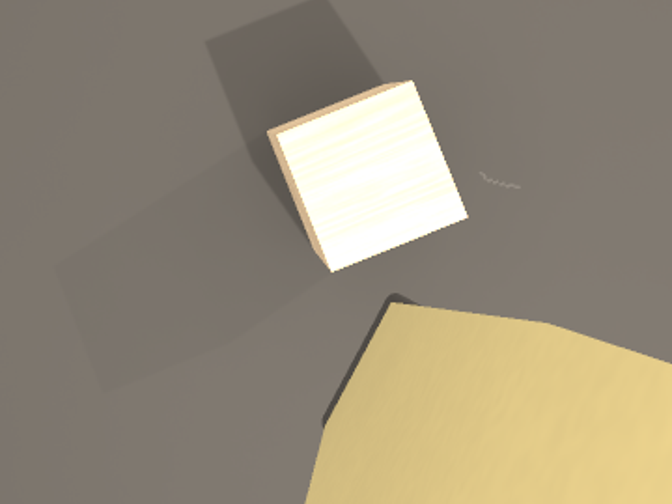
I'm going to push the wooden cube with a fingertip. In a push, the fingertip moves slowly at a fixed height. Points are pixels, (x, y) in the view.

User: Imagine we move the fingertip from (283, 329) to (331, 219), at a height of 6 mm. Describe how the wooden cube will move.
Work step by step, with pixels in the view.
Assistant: In the view, it goes mostly up.
The center of mass is at (360, 171). Projected to the push's height, it's at (353, 168).
The push's line passes through the center of mass.
Pushing up, through the center of mass, slides it with almost no turn.
Answer: It slides along with almost no turn.
